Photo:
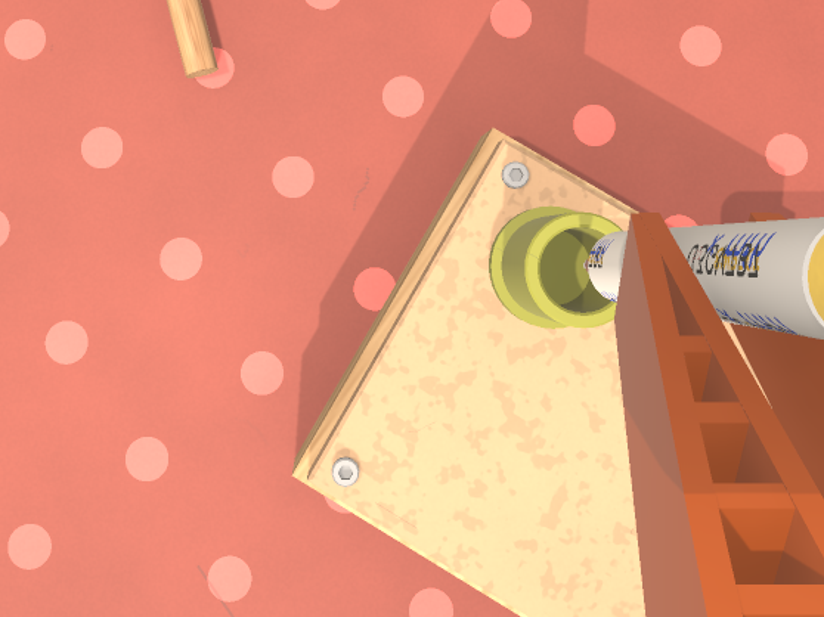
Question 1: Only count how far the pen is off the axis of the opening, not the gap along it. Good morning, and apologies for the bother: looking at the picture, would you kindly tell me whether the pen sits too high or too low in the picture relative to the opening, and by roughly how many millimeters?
Too high, by 1 mm
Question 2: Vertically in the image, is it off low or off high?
High
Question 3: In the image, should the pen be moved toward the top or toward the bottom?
Bottom
